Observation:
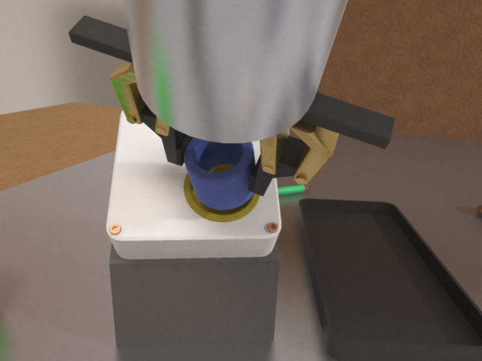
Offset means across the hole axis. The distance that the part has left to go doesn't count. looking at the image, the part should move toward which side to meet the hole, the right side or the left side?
the left side
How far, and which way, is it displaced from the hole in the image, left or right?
1.4 mm right
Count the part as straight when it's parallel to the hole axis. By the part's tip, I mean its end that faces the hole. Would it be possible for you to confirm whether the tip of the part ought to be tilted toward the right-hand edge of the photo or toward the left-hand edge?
It ought to be tilted toward the left-hand edge.
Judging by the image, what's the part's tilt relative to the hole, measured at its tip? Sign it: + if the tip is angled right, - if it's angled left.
11°
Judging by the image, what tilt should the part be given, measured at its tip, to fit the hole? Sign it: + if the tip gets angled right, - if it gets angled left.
-11°
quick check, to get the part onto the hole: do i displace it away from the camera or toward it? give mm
away from the camera, 3.8 mm
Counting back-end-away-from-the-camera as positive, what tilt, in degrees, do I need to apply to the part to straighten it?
-2 degrees
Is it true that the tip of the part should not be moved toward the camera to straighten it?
Yes
